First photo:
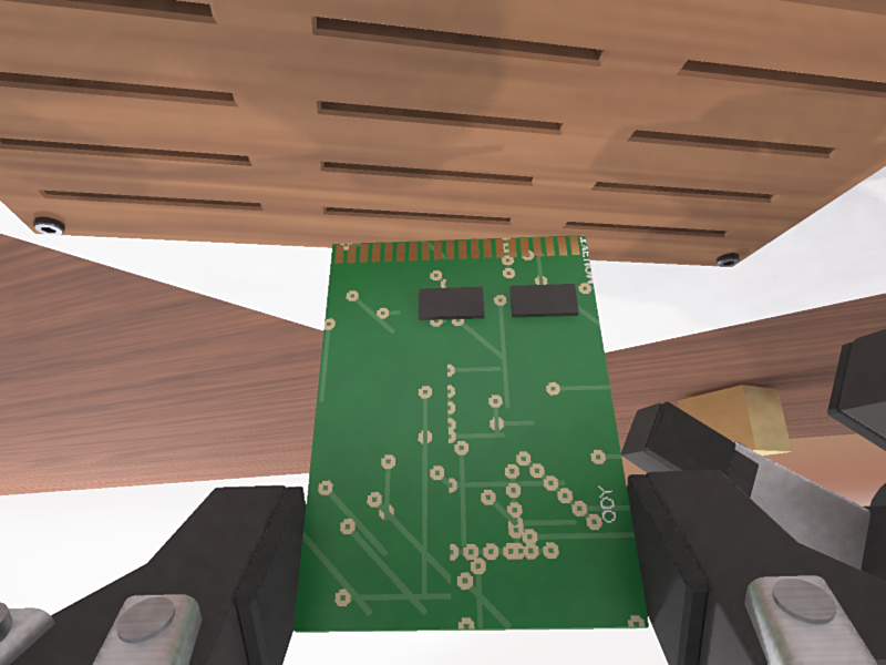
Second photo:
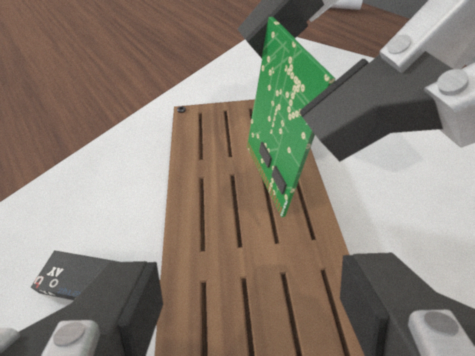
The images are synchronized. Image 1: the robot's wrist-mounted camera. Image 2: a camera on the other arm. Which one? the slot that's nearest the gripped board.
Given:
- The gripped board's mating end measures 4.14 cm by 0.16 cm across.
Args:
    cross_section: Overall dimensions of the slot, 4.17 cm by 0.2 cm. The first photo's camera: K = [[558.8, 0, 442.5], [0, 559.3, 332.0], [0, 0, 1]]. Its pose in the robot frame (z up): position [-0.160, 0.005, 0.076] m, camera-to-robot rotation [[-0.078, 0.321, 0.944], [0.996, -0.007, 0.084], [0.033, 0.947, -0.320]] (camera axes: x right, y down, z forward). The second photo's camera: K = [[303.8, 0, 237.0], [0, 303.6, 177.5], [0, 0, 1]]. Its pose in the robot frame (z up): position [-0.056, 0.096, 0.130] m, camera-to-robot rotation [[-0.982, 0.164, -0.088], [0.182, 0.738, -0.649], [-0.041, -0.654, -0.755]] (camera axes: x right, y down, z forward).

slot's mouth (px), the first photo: (445, 118)
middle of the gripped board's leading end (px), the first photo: (458, 241)
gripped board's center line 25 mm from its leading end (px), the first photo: (462, 382)
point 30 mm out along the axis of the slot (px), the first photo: (452, 280)
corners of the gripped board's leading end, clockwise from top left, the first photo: (333, 243), (584, 234), (582, 240), (335, 249)
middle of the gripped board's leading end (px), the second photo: (264, 178)
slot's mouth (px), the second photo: (269, 204)
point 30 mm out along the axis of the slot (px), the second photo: (272, 160)
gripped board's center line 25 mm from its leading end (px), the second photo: (275, 130)
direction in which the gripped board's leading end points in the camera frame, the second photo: [-0.11, 0.70, 0.71]
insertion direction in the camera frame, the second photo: [0.04, 0.65, 0.76]
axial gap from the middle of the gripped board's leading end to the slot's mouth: 21.4 mm
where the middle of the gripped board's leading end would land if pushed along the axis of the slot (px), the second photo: (262, 208)
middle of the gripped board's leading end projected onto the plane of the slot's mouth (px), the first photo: (453, 133)
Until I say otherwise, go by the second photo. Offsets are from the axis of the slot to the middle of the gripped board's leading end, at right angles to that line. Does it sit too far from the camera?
No.
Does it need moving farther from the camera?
Yes.
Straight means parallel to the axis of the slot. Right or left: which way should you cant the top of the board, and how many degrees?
Left, 8 degrees
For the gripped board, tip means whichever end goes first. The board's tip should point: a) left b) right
b
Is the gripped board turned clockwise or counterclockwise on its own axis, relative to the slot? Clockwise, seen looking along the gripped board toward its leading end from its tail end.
counterclockwise
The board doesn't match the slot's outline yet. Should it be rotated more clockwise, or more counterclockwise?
It should be rotated more clockwise.
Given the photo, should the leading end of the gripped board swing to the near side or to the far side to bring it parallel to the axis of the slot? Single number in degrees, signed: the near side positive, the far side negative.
-4
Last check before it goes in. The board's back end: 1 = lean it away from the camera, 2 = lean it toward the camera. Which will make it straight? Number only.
2
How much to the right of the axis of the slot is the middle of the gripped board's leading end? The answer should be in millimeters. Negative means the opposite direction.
-3.1
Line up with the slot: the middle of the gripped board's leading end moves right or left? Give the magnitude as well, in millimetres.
right, 3.1 mm
